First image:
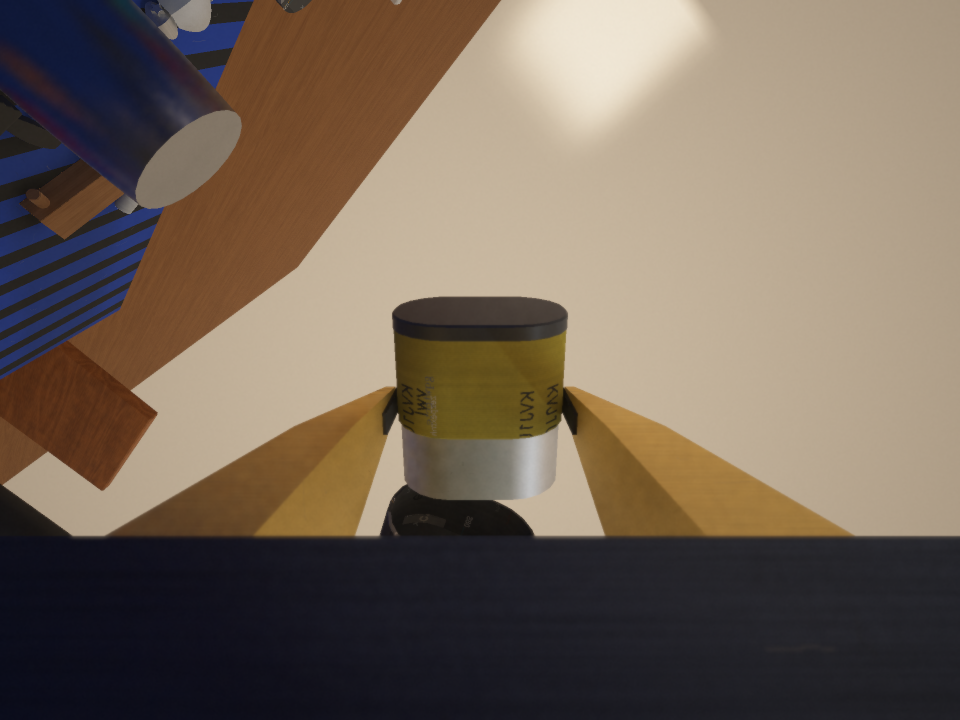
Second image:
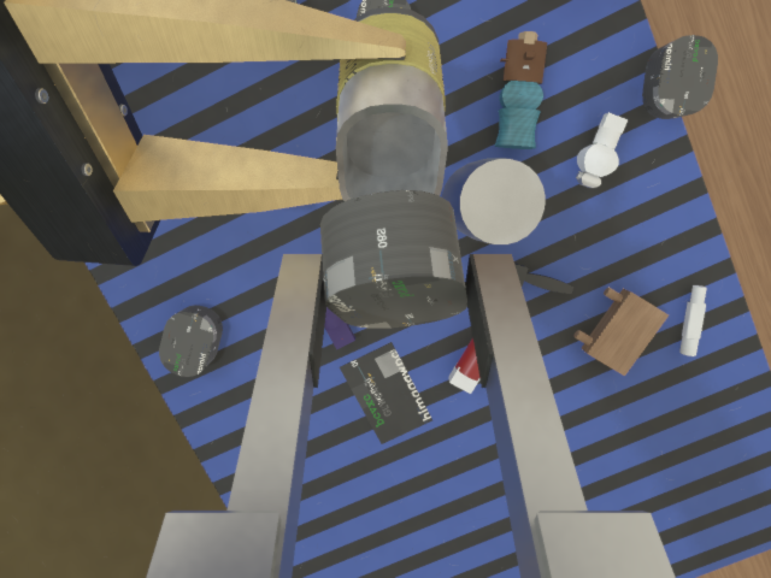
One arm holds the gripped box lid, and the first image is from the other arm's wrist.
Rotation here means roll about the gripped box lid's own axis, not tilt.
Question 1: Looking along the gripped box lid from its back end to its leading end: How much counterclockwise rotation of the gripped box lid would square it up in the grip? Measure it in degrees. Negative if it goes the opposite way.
-11
